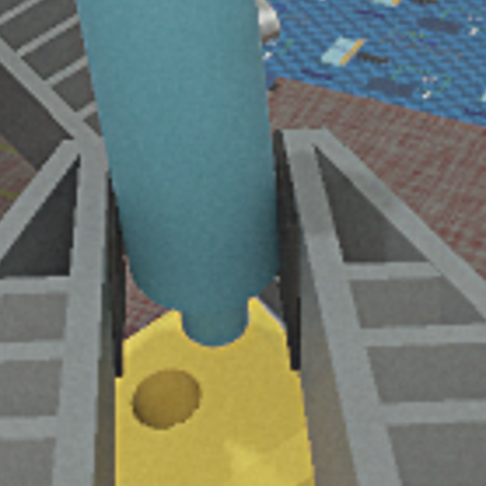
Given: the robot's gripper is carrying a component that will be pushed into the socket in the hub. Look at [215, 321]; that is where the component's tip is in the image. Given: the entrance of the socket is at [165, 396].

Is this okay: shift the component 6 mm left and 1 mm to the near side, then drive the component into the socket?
No. Tilt the component's rear end 7 degrees left, pivoting on its leading end. Then make that move, and slide it straight in.

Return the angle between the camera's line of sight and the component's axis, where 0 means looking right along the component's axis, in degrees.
39

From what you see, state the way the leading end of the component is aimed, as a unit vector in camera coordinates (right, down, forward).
[0.14, 0.69, 0.71]

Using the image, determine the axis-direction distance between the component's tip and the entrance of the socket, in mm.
5

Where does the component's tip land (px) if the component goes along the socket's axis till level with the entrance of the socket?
[228, 357]

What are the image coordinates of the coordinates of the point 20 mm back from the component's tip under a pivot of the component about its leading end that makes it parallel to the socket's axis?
[159, 167]

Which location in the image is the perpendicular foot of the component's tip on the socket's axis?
[150, 361]

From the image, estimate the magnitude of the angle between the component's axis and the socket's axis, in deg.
7
